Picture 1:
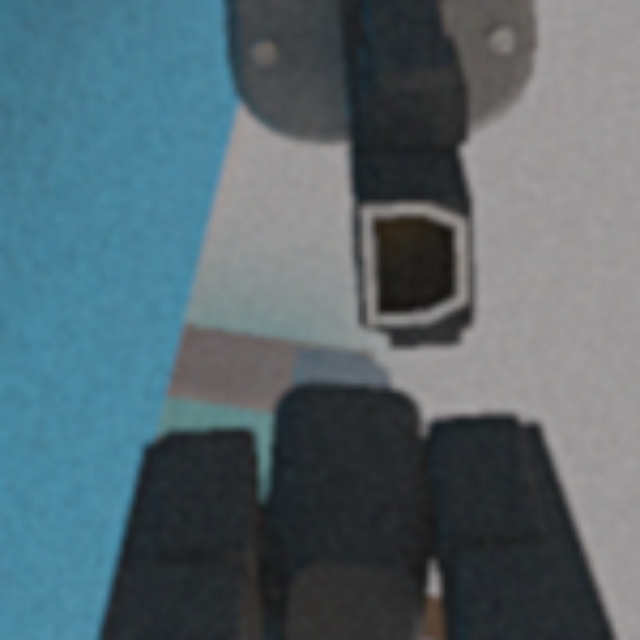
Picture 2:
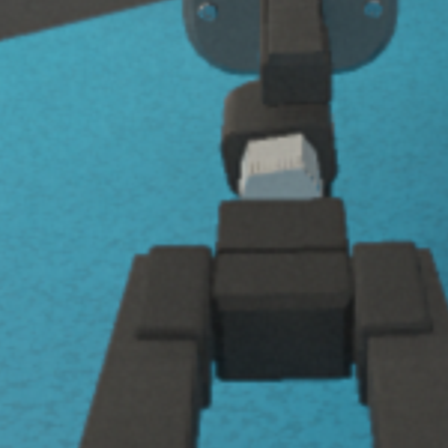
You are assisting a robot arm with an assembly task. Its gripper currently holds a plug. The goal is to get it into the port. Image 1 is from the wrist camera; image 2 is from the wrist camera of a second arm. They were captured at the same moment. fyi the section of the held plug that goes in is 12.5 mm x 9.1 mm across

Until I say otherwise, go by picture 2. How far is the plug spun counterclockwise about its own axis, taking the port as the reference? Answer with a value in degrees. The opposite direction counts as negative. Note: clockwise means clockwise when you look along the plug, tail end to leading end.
-8.3

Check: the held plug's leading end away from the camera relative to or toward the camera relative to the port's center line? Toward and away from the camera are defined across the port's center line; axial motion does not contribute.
Away

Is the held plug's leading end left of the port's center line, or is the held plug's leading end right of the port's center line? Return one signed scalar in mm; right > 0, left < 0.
-0.3

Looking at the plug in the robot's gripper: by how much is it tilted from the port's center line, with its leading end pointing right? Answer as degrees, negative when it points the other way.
0.0

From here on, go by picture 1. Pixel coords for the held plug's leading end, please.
[338, 403]

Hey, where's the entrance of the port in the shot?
[415, 264]

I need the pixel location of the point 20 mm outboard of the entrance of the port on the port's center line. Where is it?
[428, 352]

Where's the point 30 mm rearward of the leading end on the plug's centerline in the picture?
[347, 591]

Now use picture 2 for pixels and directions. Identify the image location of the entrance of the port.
[282, 239]

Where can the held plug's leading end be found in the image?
[279, 195]

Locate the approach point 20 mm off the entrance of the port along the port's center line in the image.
[281, 169]

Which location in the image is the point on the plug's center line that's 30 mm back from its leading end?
[279, 114]

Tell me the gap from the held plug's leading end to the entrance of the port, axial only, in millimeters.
28.3 mm

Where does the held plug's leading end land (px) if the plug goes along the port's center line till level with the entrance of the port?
[280, 295]

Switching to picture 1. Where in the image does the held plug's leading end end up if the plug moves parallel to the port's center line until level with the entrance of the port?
[332, 272]

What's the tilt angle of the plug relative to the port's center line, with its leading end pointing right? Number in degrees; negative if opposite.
0.1
